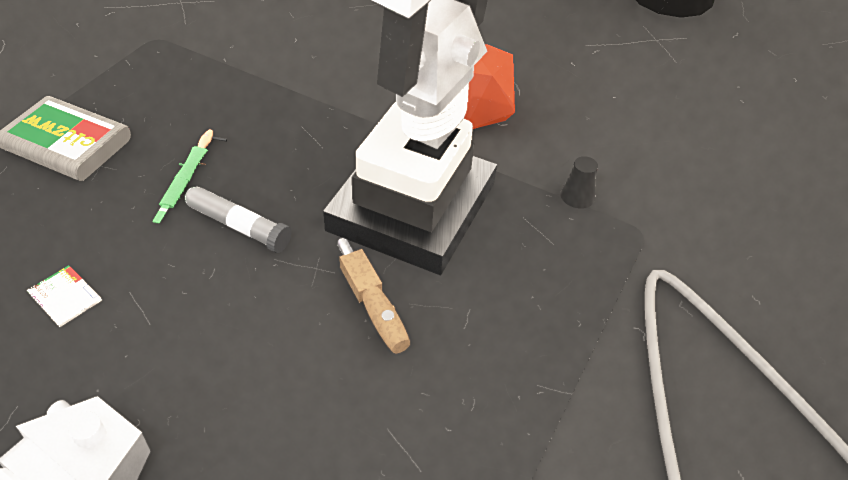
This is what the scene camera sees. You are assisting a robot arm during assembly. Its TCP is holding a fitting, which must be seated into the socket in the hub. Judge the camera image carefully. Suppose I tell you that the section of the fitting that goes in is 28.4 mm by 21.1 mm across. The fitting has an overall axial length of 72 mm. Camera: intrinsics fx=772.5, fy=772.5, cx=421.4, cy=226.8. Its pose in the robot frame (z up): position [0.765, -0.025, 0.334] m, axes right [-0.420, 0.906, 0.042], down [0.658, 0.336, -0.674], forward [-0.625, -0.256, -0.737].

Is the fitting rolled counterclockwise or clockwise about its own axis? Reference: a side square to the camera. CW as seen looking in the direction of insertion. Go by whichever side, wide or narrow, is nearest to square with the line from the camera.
Clockwise

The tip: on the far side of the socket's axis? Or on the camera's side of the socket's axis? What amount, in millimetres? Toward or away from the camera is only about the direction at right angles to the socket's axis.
Far side, 1.0 mm

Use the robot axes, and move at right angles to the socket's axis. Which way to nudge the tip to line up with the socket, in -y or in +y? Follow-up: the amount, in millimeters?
-y, 0.2 mm

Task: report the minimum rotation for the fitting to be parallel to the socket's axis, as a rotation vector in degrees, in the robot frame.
[-1, -2, 0]

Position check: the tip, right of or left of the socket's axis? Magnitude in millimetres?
Right, 0.7 mm

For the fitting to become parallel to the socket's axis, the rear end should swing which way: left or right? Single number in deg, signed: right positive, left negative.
1

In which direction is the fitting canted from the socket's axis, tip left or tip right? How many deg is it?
Right, 1 degree

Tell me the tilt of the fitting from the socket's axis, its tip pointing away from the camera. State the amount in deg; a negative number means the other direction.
2

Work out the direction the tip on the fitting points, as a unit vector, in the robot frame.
[-0.04, 0.01, -1.00]

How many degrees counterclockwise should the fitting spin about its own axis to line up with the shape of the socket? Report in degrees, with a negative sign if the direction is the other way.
7

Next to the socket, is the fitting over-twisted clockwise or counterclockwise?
clockwise
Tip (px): (434, 127)
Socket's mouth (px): (432, 138)
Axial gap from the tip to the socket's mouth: 6.9 mm
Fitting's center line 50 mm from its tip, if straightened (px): (439, 50)
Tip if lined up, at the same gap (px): (432, 128)
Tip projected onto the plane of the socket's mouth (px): (433, 137)
